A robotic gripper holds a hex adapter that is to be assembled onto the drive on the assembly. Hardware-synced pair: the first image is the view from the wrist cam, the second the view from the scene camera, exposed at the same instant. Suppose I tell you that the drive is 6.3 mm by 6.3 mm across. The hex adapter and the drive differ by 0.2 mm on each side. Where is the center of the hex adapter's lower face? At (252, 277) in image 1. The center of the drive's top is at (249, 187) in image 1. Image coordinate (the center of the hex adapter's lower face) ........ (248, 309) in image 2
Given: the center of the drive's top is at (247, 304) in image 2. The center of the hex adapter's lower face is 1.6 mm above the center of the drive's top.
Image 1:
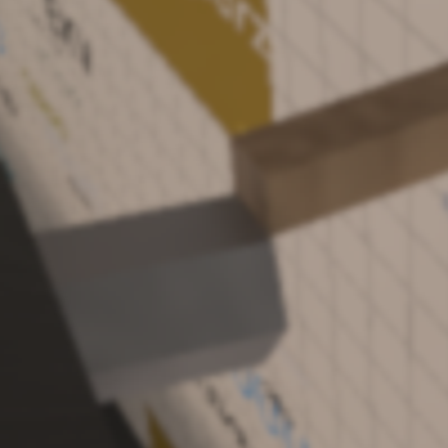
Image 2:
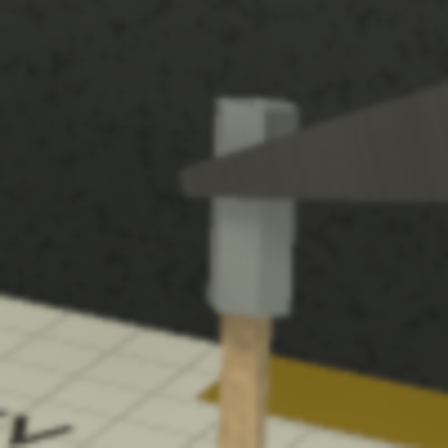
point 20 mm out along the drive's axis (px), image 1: (16, 270)
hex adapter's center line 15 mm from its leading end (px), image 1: (76, 315)
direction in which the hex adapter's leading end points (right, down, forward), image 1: [0.95, -0.13, 0.29]
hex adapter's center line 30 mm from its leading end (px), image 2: (256, 125)
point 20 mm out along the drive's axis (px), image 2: (252, 187)
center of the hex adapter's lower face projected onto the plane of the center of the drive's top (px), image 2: (248, 319)
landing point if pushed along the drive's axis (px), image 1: (270, 271)
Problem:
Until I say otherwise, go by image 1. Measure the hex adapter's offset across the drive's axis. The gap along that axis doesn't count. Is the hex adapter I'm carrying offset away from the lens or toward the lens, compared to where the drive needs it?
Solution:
It's offset away from the lens.
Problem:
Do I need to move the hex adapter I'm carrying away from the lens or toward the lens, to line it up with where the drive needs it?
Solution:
I need to move it toward the lens.
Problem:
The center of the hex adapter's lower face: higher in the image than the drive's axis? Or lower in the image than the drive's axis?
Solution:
lower
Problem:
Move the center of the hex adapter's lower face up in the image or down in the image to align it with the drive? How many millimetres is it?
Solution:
up, 6.7 mm
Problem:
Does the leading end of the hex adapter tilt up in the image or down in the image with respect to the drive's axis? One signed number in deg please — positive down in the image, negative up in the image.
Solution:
8
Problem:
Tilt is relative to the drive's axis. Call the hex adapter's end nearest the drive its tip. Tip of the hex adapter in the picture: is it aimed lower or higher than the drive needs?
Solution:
lower
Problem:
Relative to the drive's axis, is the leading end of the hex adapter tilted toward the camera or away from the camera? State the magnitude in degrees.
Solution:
away, 3 deg
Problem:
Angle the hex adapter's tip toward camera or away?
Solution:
toward
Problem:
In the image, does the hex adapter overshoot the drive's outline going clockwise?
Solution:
Yes.
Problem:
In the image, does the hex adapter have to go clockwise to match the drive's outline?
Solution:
No.
